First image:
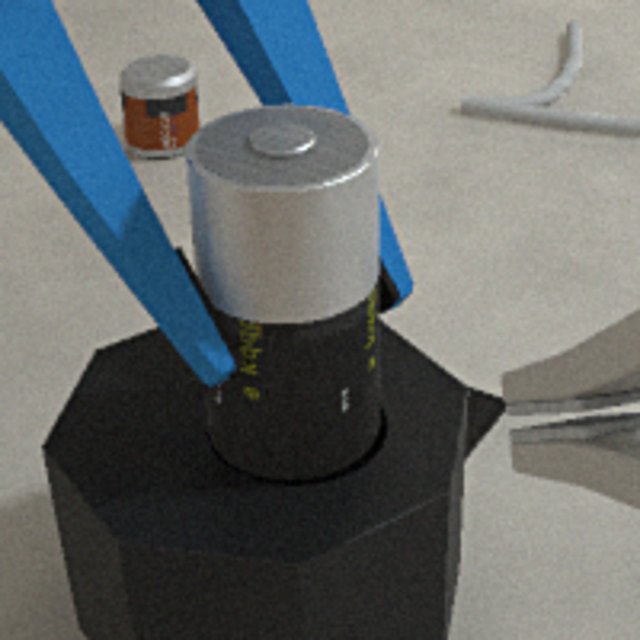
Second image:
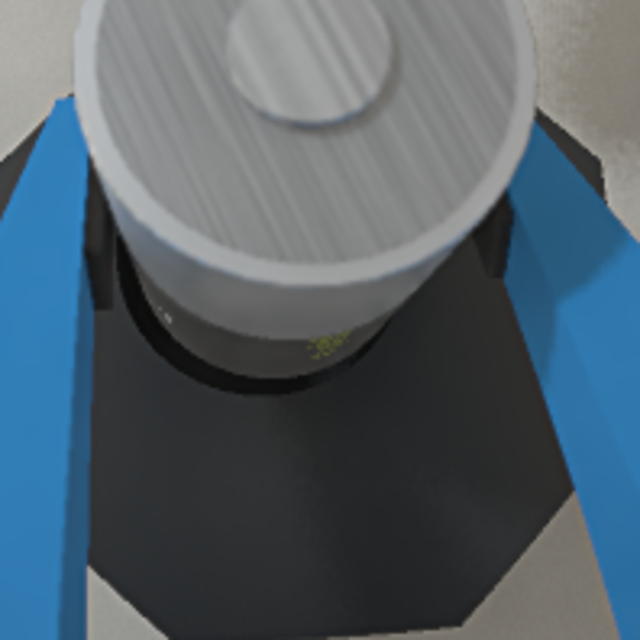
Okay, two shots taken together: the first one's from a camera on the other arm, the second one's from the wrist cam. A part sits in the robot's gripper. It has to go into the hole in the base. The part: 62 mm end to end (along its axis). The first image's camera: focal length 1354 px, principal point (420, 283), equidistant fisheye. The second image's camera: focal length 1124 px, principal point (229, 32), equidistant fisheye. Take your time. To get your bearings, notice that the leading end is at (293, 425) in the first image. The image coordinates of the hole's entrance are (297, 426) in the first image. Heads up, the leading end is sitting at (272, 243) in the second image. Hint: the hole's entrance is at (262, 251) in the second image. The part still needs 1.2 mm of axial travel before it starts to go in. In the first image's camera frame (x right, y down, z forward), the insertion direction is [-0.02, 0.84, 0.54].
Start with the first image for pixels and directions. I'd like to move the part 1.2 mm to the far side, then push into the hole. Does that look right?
Yes. It's already straight, so go ahead.
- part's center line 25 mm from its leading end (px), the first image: (289, 319)
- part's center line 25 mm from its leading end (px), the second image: (282, 189)
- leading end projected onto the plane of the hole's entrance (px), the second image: (271, 245)
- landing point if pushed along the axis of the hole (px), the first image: (294, 430)
